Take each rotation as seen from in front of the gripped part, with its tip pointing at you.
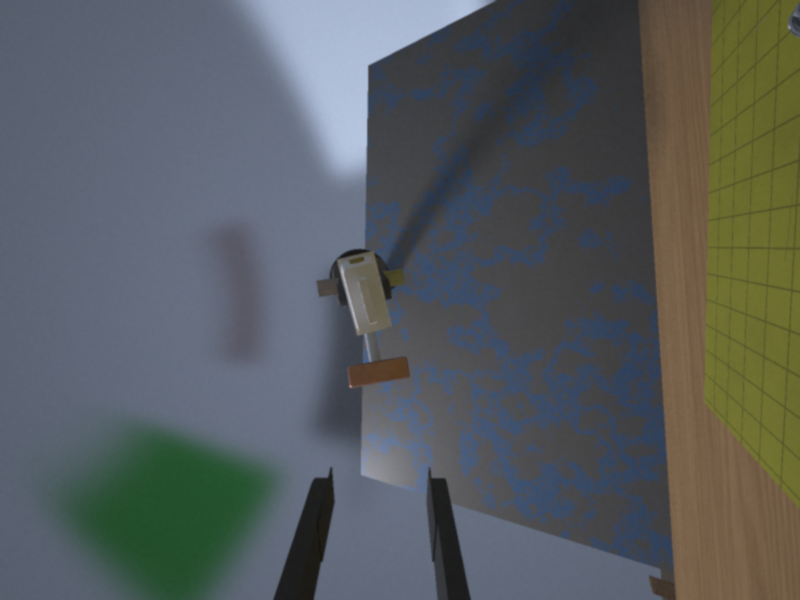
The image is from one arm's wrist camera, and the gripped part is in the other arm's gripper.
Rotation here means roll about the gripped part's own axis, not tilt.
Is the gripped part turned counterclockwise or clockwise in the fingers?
Counterclockwise
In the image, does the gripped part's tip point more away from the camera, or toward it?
Toward
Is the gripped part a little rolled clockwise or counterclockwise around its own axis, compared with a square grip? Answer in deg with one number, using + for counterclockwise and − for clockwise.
6
